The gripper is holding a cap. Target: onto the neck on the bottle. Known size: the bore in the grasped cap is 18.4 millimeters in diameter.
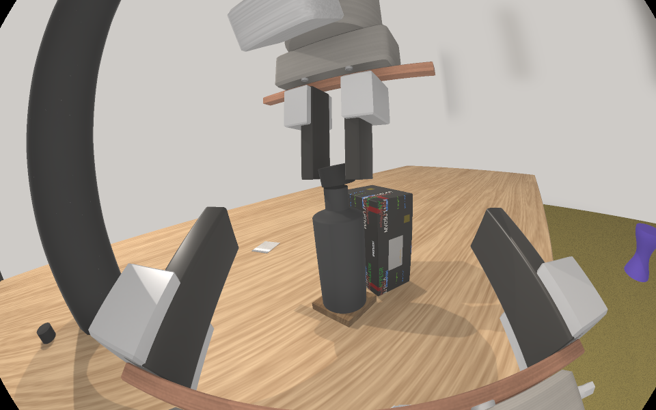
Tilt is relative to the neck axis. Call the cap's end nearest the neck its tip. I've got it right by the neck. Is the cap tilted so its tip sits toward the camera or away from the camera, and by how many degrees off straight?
Tip toward the camera, 4°
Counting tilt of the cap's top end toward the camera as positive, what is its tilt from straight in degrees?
-4°
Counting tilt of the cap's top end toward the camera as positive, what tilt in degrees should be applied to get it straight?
4°
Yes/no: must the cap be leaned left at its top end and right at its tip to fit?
no
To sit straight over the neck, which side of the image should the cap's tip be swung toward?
Left
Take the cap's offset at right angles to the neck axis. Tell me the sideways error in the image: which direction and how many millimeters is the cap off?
Right, 2 mm
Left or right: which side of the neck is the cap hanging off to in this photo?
right
